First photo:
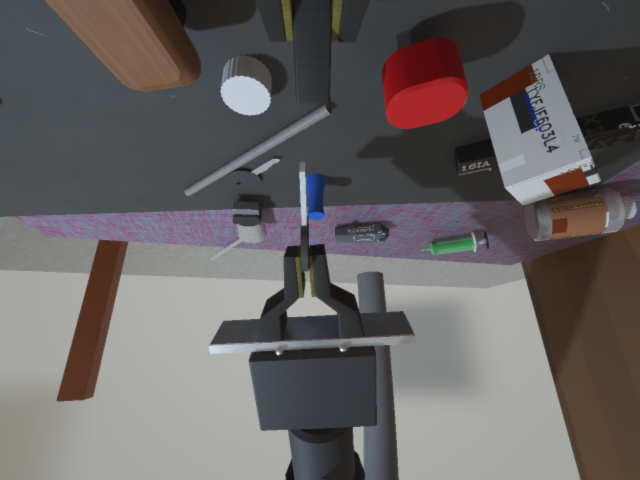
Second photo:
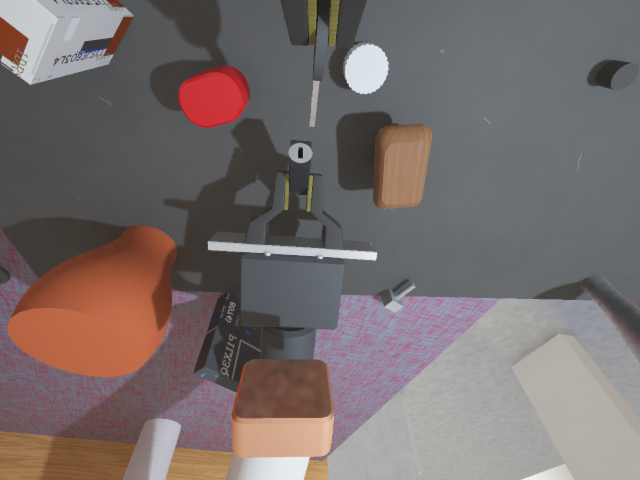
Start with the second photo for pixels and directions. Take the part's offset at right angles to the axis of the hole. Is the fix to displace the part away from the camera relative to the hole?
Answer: Yes
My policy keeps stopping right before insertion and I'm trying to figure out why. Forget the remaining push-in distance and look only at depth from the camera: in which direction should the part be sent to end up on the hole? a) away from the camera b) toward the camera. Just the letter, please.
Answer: a
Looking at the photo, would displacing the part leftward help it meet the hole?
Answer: Yes
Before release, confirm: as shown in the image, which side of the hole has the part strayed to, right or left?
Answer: Right
